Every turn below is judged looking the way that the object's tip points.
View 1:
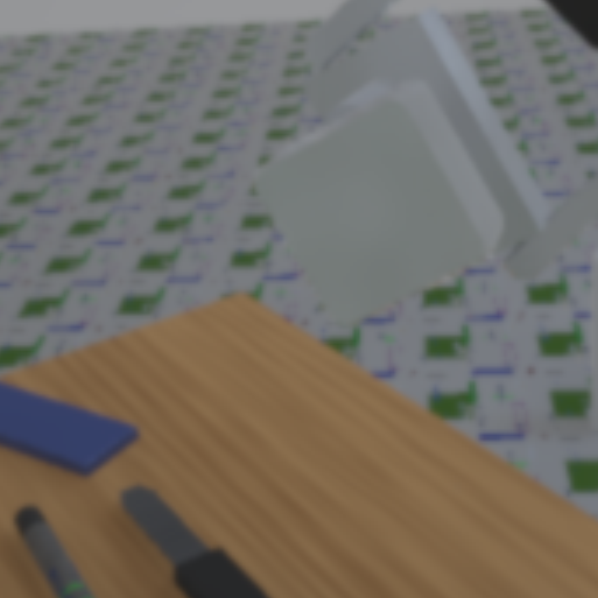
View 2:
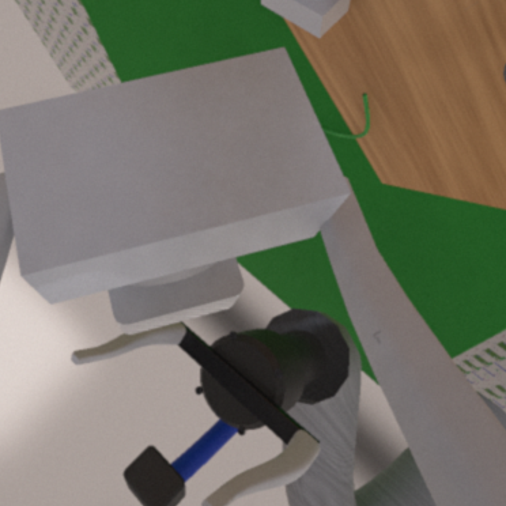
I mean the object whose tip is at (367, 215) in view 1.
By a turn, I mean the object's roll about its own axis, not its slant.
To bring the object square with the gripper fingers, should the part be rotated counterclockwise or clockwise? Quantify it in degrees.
15 degrees clockwise

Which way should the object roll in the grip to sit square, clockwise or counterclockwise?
Clockwise
